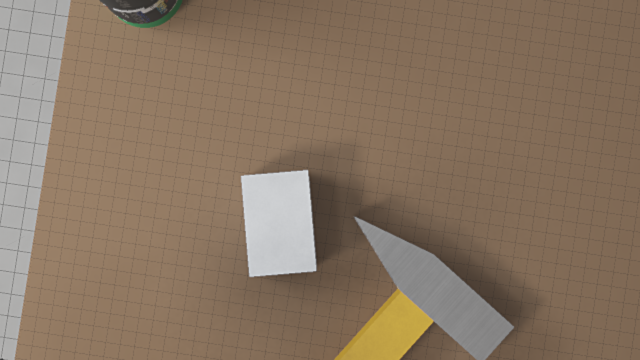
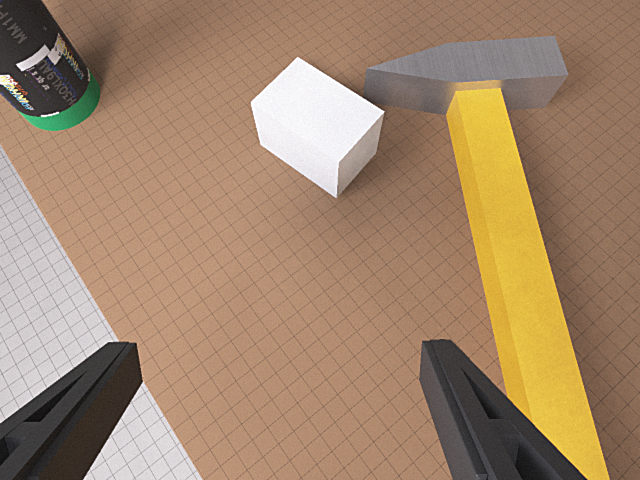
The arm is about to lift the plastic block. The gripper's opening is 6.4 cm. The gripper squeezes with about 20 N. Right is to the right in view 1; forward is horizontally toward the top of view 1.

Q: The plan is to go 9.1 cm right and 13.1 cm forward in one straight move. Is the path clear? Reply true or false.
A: true
